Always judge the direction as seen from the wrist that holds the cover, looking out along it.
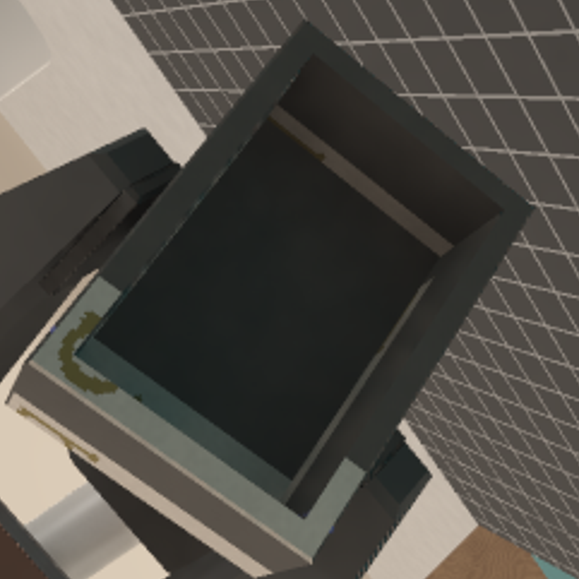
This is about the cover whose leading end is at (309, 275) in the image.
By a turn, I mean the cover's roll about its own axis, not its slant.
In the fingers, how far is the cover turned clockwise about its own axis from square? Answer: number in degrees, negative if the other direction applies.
14.4
